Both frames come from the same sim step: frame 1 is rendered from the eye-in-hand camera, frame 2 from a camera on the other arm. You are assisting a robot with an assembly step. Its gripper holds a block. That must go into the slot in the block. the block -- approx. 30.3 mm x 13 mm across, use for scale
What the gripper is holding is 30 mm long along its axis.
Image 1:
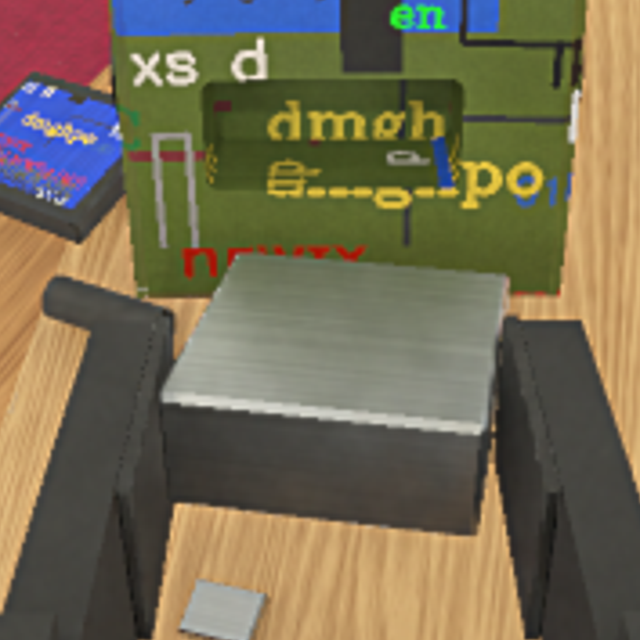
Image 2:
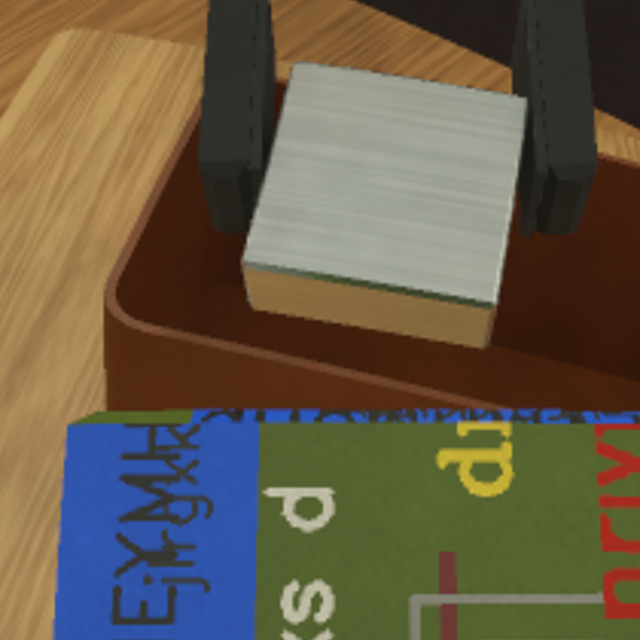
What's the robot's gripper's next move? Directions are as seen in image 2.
Tilt the block's tail end 11° to the left and 2° away from the viewer, pivoting on its leading end. Shift the block 4.3 mm to the right and 10.3 mm toward the viewer. Then push it straight in.

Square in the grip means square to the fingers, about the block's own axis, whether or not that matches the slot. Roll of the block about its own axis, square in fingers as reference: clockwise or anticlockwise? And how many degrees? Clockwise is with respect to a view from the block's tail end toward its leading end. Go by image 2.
0°
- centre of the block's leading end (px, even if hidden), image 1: (370,311)
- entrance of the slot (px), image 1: (332,135)
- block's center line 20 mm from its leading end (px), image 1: (337,409)
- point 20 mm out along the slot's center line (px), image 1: (332,205)
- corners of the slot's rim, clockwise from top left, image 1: (199,80), (465,79), (459,189), (206,190)
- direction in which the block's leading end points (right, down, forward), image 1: [0.19, -0.54, 0.82]
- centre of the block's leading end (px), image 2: (367,309)
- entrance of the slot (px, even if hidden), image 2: (407,483)
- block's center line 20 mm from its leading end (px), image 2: (396,168)
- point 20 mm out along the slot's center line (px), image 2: (405,314)
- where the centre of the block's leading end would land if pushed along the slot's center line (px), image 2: (367,514)
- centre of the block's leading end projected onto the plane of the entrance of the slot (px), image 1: (365,208)
